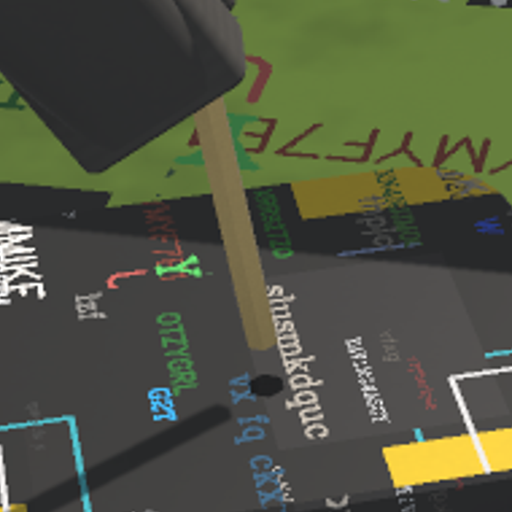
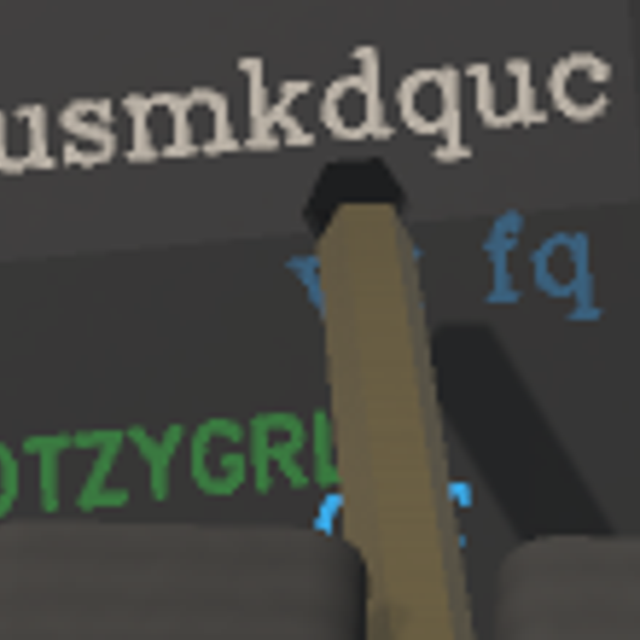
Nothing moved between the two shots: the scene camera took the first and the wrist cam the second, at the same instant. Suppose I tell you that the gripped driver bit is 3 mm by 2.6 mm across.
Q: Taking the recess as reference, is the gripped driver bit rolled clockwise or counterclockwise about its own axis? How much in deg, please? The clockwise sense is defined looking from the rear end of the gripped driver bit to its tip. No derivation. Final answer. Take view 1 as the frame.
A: Clockwise, 6.1°
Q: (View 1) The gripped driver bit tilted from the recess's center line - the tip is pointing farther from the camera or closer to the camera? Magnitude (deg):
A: Farther, 1.1°
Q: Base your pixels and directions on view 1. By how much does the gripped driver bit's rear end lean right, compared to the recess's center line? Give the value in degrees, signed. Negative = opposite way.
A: -7.4
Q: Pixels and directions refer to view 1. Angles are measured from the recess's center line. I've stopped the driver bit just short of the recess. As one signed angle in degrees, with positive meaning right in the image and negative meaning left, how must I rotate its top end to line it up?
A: 7.4°
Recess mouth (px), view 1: (266, 385)
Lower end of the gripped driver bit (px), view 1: (263, 341)
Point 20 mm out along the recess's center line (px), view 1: (254, 201)
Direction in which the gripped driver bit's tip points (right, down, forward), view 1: [0.15, 0.75, 0.65]
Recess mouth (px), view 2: (356, 209)
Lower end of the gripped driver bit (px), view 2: (365, 242)
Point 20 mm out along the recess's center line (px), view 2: (377, 350)
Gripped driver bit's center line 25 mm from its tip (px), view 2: (405, 567)
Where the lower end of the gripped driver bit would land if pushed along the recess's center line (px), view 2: (360, 210)
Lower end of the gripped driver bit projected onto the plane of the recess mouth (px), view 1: (266, 386)
